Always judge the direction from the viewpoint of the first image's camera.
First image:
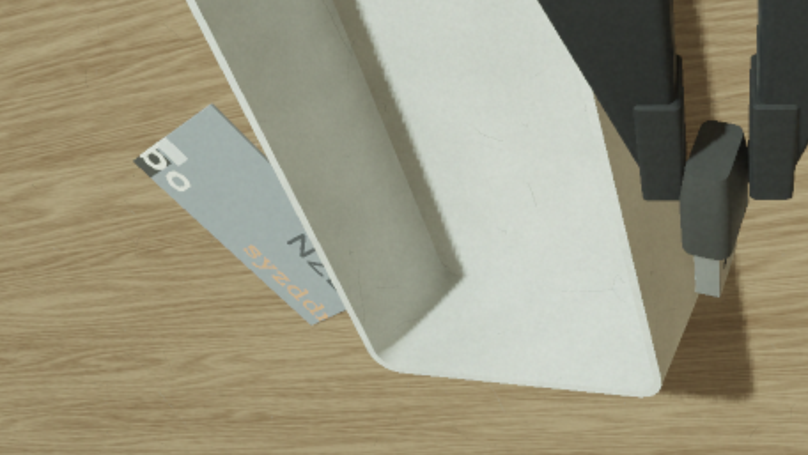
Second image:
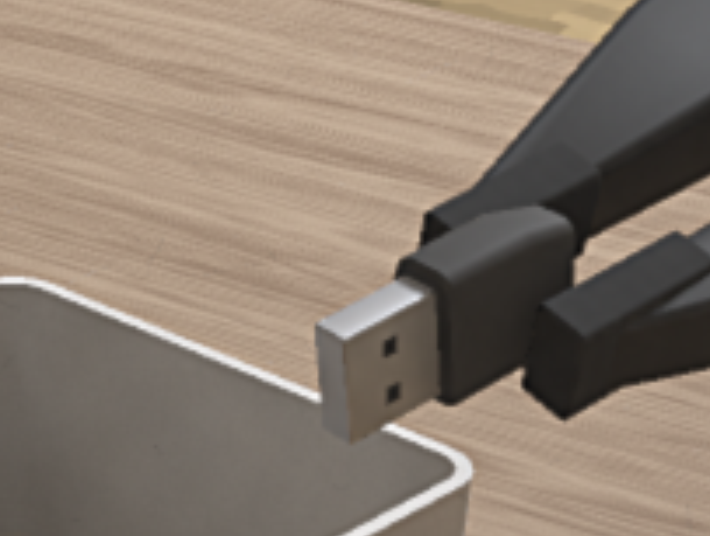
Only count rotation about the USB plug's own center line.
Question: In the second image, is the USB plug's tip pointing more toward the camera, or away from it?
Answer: toward

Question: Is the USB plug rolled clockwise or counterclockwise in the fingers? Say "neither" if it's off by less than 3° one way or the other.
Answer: clockwise

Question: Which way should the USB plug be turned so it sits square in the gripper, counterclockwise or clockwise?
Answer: counterclockwise
